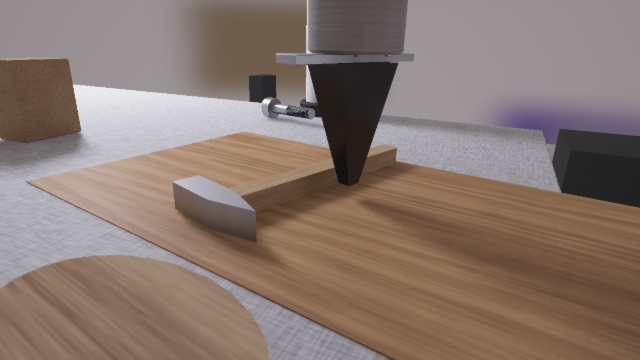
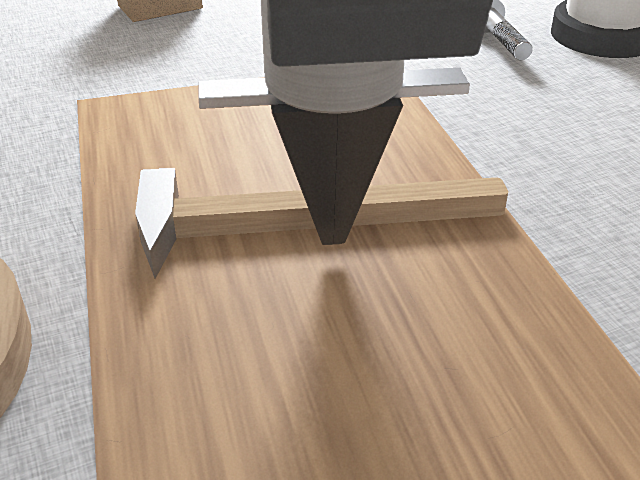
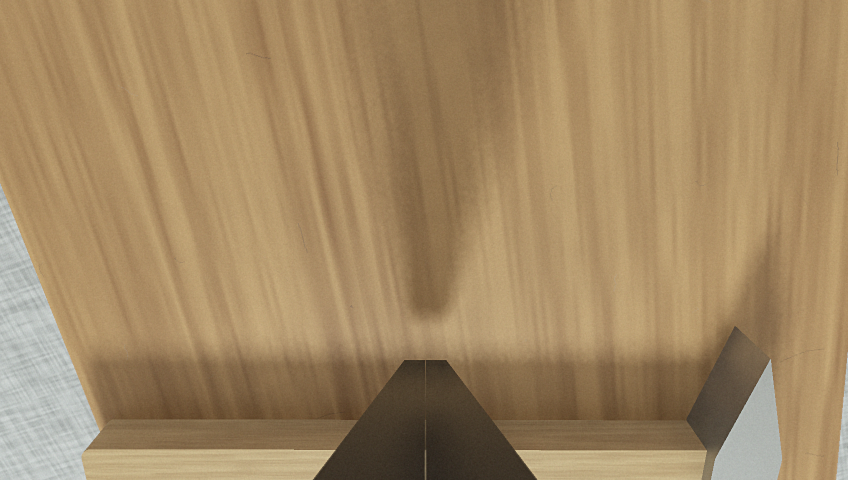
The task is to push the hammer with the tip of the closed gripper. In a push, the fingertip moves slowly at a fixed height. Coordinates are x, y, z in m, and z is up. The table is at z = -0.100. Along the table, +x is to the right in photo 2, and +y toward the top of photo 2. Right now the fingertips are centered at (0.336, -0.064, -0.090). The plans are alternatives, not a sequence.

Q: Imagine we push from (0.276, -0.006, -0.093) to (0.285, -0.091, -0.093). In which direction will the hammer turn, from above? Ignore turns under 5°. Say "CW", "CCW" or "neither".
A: CW

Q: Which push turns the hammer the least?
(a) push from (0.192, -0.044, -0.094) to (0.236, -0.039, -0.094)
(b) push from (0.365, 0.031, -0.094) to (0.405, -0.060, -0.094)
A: (a)

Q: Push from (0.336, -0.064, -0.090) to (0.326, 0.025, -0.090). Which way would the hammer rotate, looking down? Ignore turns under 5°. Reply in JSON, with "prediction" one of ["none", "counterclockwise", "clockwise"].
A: {"prediction": "counterclockwise"}

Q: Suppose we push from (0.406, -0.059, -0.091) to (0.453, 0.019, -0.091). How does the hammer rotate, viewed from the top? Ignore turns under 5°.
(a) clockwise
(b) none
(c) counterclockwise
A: c

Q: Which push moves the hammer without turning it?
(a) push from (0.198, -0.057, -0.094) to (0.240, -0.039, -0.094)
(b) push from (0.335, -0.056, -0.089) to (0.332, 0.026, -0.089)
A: (a)

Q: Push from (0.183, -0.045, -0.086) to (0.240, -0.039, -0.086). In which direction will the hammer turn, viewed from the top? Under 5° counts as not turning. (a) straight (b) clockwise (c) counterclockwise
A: a
